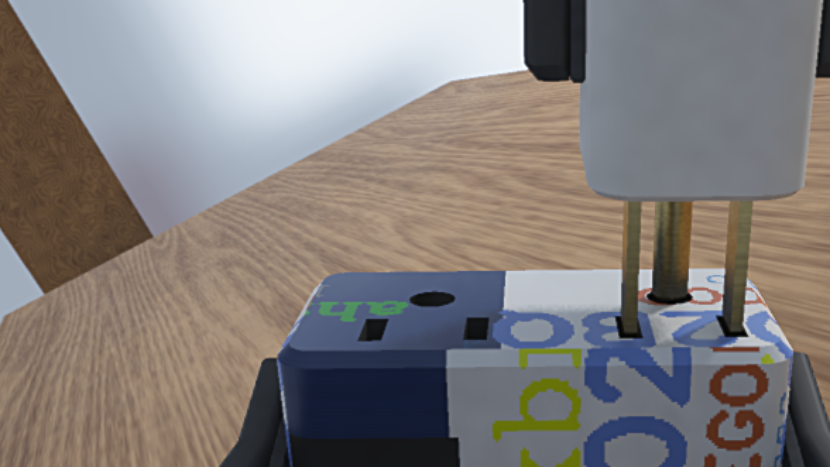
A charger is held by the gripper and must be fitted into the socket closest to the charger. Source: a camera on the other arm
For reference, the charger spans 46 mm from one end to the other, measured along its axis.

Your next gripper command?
It's lined up and straight, so slide it straight in.

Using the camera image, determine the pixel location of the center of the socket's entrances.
[675, 312]

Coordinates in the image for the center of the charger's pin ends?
[675, 310]

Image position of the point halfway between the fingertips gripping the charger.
[685, 75]

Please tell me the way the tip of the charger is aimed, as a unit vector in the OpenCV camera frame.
[0.01, 0.90, 0.43]

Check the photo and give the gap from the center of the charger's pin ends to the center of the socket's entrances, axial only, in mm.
0

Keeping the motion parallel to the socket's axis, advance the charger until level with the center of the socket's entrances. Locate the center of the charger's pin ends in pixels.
[675, 312]
